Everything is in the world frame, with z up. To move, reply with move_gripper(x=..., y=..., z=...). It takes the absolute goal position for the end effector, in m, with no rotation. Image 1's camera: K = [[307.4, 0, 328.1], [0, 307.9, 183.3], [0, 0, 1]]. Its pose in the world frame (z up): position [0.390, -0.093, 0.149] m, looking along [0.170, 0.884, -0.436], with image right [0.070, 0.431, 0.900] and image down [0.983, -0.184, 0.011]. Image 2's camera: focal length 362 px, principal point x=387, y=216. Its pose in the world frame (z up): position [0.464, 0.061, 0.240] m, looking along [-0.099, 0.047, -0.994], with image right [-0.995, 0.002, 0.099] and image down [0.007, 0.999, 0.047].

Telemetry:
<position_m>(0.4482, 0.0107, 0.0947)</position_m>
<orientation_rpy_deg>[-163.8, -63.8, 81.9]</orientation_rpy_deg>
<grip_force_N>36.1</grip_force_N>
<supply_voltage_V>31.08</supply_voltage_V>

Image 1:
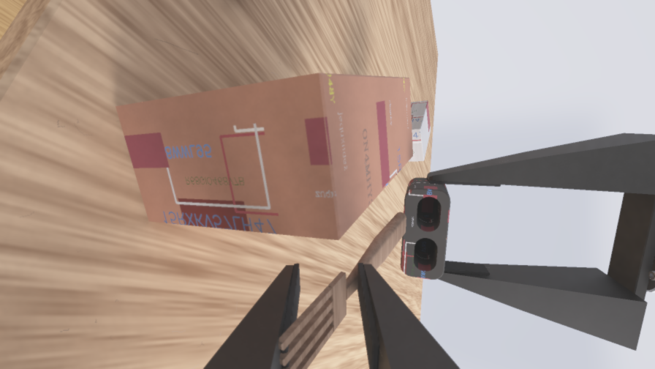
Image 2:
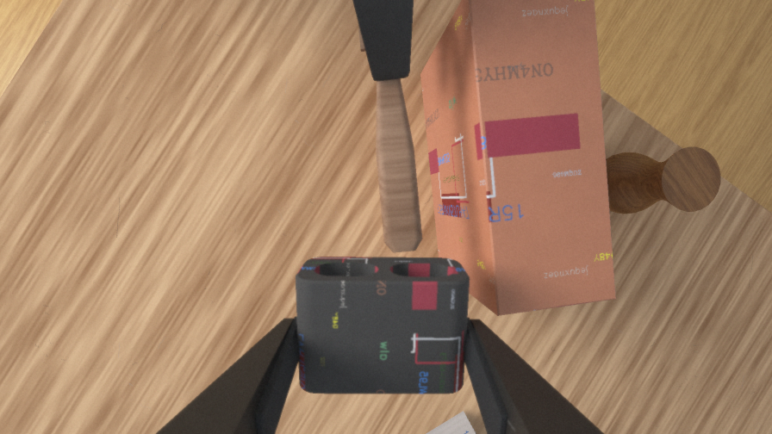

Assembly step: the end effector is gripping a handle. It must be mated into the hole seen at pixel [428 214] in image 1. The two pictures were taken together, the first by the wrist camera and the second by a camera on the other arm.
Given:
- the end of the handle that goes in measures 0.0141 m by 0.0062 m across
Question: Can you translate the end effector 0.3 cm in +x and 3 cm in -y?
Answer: move_gripper(x=0.4512, y=-0.0193, z=0.0947)
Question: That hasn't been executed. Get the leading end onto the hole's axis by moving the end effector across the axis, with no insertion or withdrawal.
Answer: move_gripper(x=0.4445, y=0.0128, z=0.1090)
